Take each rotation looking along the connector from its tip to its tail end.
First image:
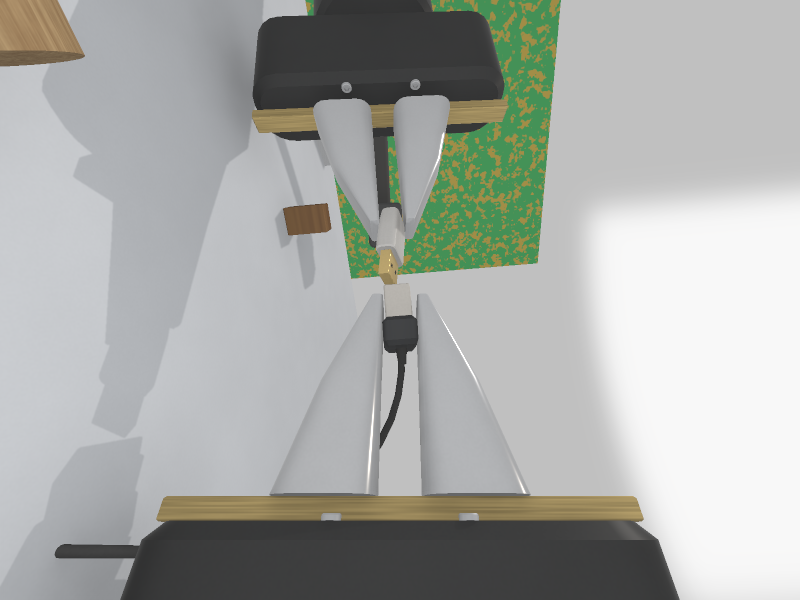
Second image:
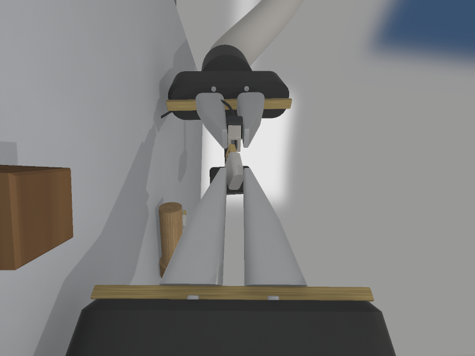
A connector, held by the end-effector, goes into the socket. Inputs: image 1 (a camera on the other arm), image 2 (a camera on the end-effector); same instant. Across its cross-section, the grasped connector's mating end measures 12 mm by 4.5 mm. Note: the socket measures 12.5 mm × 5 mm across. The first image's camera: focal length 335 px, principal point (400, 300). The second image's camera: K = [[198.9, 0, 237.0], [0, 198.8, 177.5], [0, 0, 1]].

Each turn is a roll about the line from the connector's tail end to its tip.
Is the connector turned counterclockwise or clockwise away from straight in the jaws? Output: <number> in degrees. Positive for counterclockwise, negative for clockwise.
16.1
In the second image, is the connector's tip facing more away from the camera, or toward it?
away
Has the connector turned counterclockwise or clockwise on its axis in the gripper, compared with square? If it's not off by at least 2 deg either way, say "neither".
counterclockwise
